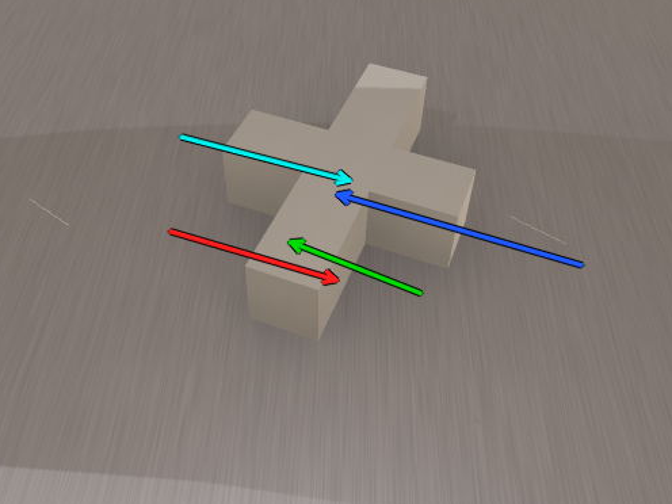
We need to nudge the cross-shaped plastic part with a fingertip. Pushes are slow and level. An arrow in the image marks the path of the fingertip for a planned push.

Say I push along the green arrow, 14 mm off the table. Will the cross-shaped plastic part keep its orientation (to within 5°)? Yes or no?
No
